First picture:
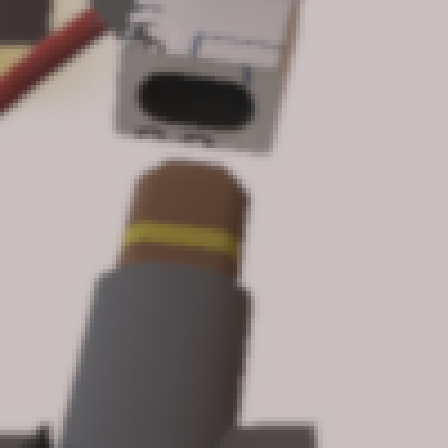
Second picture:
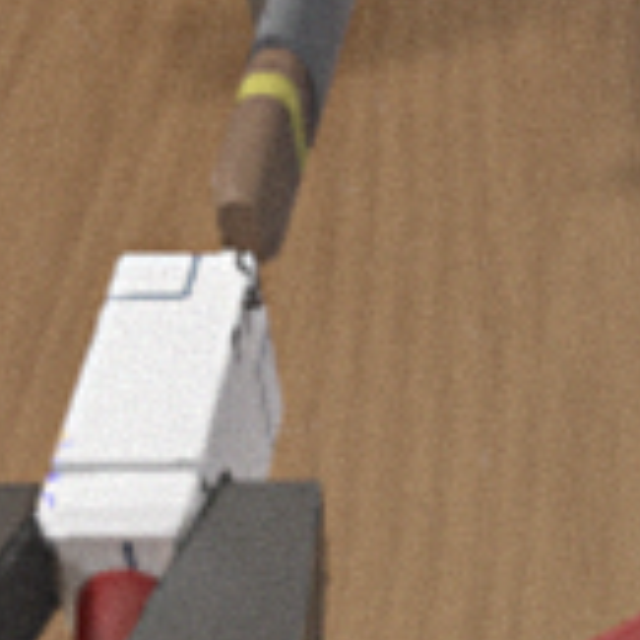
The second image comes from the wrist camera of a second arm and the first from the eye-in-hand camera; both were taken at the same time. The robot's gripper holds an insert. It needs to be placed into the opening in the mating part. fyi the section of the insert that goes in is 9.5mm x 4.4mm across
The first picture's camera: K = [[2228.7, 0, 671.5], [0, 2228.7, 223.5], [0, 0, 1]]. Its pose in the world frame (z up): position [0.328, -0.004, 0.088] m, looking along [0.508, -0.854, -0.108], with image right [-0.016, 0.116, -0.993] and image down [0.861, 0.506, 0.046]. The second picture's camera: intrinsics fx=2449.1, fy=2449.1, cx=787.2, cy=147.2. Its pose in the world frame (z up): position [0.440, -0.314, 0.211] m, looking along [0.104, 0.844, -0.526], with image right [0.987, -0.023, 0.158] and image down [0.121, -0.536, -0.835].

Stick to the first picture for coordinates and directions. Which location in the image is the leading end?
[195, 175]

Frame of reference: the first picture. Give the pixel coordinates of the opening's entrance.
[196, 101]

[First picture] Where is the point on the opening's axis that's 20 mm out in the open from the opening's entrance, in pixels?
[162, 216]

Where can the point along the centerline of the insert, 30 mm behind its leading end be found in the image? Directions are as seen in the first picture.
[159, 384]

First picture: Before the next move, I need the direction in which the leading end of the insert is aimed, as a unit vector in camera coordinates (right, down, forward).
[-0.09, -0.52, 0.85]

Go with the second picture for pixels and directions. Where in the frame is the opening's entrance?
[203, 337]

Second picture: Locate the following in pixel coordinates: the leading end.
[239, 237]

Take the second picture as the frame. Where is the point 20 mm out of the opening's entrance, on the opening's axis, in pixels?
[252, 157]

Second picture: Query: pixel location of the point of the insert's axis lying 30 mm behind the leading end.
[306, 21]

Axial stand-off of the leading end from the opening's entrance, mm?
13 mm

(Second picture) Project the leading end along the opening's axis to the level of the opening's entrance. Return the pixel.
[207, 355]

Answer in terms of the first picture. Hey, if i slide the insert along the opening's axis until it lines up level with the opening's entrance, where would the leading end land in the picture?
[215, 105]

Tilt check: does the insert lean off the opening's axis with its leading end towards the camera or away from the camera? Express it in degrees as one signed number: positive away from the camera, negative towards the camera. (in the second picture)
-3

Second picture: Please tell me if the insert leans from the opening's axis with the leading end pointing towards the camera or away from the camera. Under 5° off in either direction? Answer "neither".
neither

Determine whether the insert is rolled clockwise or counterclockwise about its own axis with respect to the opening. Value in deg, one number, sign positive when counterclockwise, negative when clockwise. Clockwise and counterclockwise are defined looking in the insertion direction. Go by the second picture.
-1

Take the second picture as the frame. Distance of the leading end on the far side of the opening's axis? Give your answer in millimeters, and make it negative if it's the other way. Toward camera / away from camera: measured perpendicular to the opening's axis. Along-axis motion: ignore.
2

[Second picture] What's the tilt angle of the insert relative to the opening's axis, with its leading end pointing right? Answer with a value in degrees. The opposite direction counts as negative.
-1

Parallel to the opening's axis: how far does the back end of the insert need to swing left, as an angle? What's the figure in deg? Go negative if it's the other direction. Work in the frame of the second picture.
1

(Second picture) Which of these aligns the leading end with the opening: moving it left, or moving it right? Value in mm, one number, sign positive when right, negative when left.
-1

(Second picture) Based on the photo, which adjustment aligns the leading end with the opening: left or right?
left
